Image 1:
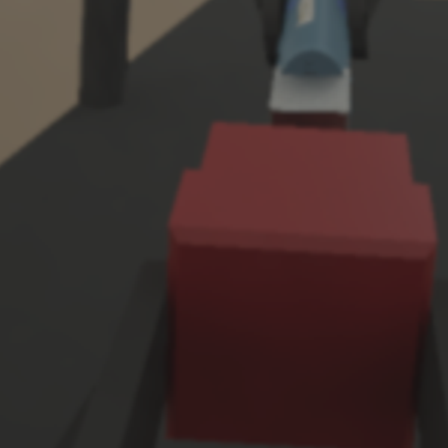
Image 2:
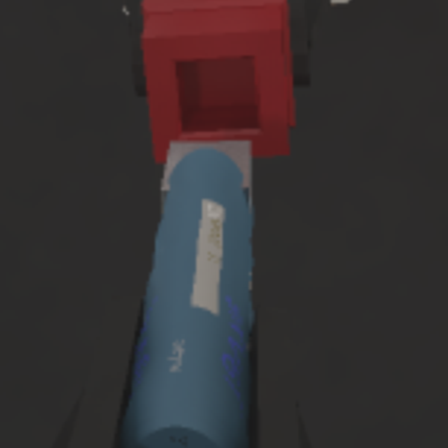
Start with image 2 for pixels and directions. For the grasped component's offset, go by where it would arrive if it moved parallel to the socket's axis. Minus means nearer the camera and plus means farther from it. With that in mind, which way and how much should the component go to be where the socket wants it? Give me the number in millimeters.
-2.8 mm
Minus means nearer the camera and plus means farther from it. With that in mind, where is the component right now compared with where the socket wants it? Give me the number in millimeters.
+2.8 mm
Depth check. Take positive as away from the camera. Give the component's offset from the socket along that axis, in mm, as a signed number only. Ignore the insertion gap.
+2.8
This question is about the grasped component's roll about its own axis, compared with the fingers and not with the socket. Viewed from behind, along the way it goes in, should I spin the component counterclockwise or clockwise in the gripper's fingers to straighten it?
clockwise
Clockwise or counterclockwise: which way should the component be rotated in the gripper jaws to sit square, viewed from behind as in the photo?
Clockwise
